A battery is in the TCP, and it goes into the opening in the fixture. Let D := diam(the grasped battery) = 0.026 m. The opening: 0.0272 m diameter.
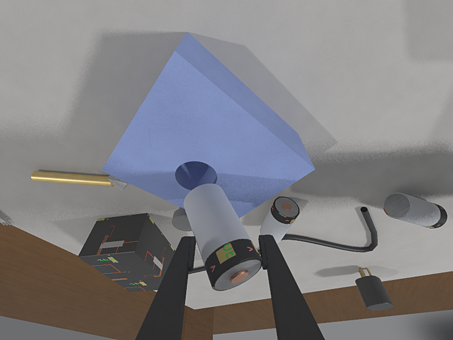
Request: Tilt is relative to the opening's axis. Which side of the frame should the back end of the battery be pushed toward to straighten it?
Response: Left

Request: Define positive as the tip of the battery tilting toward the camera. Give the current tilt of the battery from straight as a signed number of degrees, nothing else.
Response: -6

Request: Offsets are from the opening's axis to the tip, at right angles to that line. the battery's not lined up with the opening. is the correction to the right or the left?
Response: to the left

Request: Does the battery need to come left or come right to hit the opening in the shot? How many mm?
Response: Left, 6 mm

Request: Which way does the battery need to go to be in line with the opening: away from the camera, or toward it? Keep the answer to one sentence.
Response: It needs to go toward the camera.

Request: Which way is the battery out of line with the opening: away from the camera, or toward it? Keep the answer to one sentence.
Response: It is out of line away from the camera.
